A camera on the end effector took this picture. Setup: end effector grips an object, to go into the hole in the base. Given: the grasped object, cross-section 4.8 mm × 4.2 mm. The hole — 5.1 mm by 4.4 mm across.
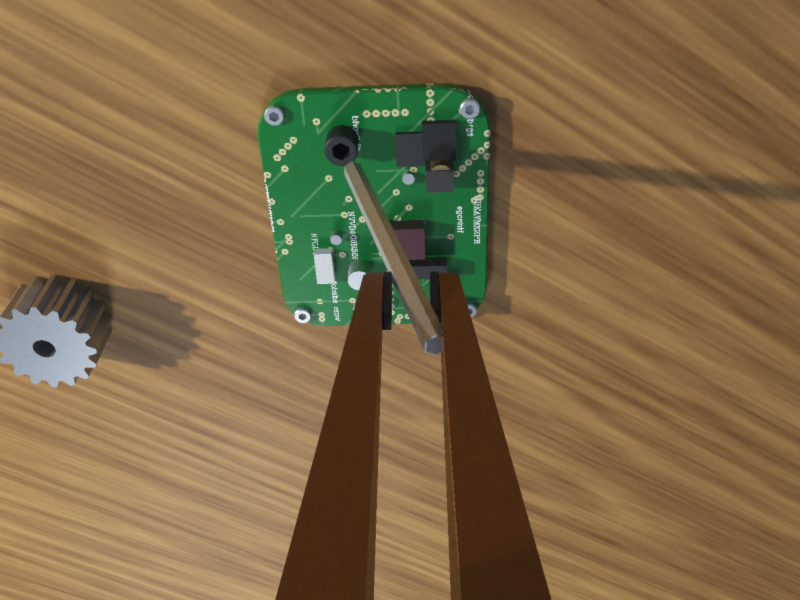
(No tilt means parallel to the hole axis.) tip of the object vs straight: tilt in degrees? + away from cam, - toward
+3°
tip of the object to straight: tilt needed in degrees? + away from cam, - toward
-3°
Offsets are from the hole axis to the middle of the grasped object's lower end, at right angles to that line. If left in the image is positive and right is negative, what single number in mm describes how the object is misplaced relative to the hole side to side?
-3.5 mm
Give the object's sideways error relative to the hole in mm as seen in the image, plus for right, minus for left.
+3.5 mm
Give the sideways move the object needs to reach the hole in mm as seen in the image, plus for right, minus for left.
-3.5 mm
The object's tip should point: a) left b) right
b
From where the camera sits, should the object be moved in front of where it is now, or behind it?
behind
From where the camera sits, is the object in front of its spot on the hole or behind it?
in front
